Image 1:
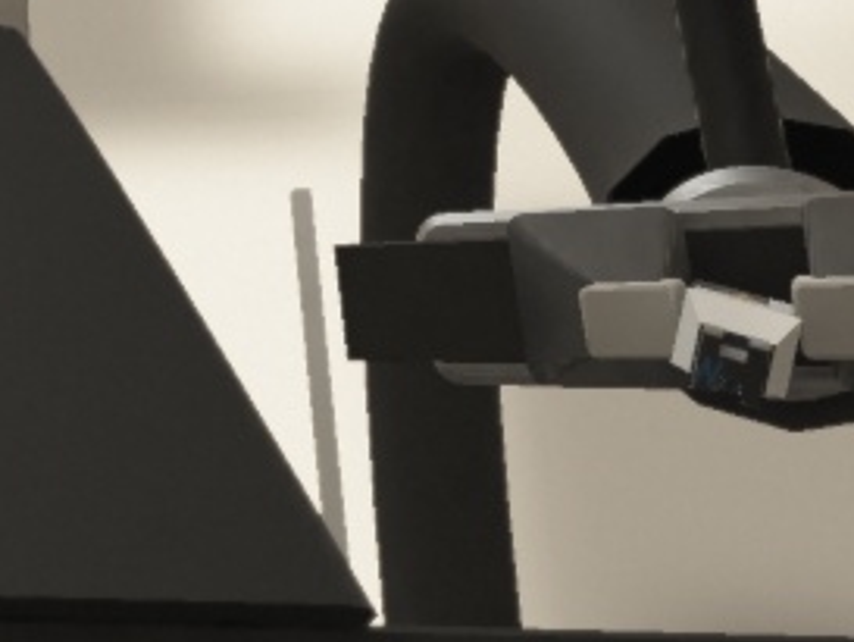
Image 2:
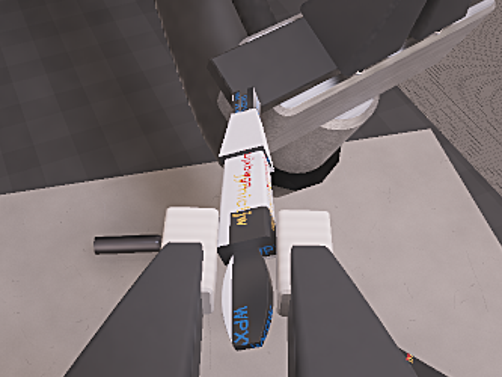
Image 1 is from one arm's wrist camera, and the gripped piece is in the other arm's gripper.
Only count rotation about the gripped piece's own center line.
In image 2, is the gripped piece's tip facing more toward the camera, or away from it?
Away
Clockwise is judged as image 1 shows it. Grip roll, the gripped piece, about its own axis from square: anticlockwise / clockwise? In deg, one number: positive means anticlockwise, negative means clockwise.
-19
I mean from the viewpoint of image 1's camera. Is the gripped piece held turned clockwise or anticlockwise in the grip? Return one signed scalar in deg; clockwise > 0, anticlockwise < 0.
19
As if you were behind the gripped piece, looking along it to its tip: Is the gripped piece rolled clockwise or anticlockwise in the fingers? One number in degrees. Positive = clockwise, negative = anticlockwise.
-19
